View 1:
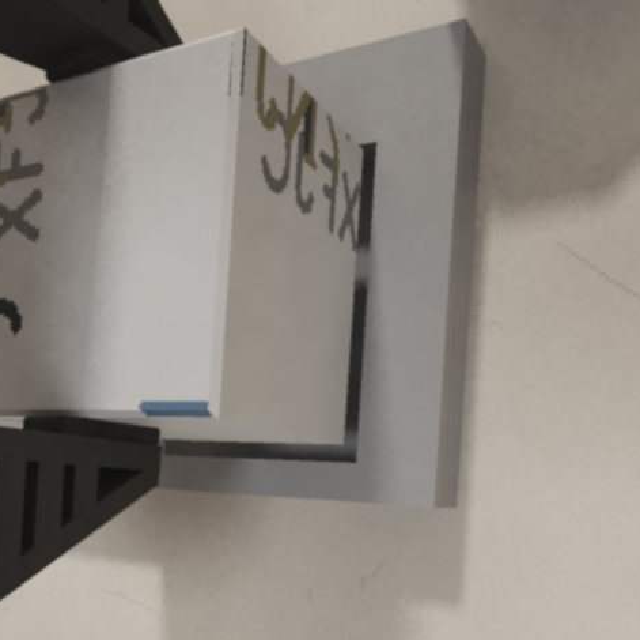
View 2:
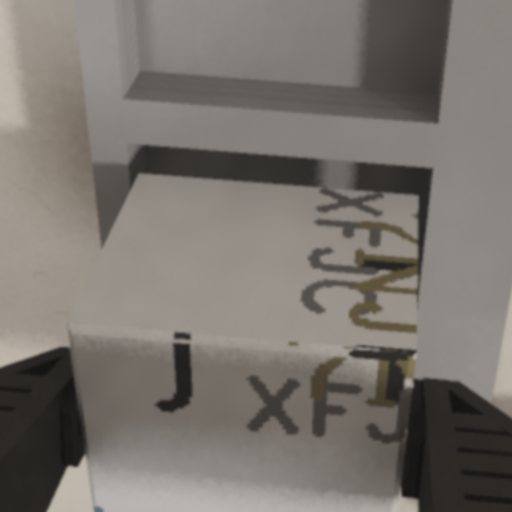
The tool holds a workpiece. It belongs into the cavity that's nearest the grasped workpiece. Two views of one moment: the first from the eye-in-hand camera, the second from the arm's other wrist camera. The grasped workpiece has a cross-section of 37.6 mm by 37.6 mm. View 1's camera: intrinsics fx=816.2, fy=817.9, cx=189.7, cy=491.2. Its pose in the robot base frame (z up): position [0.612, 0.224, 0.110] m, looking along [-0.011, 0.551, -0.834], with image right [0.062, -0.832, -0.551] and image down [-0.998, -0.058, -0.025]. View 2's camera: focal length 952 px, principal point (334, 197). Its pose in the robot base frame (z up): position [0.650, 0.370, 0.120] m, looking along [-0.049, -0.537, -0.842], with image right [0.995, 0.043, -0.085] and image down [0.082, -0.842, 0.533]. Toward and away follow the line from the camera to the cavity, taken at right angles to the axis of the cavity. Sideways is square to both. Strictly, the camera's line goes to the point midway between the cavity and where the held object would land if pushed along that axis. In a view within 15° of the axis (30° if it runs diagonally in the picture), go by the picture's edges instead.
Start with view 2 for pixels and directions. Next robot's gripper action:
It's lined up and straight, so slide it straight in.
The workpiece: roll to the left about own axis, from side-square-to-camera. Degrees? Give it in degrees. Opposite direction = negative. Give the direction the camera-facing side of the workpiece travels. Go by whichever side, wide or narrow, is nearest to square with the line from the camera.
9
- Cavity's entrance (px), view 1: (228, 312)
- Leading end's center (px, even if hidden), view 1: (229, 308)
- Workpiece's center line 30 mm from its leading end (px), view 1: (92, 248)
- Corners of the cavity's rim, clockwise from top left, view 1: (123, 188), (377, 141), (356, 462), (107, 452)
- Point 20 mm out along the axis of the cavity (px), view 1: (145, 278)
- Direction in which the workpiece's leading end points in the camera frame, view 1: [0.55, 0.03, 0.84]
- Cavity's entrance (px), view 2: (277, 279)
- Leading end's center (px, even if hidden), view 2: (277, 291)
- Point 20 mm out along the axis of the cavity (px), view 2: (255, 373)
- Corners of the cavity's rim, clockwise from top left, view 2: (126, 143), (433, 167), (407, 396), (145, 372)
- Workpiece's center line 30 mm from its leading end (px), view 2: (244, 448)
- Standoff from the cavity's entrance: 1.6 mm
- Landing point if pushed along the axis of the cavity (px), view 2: (278, 284)
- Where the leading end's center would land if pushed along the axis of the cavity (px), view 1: (235, 310)
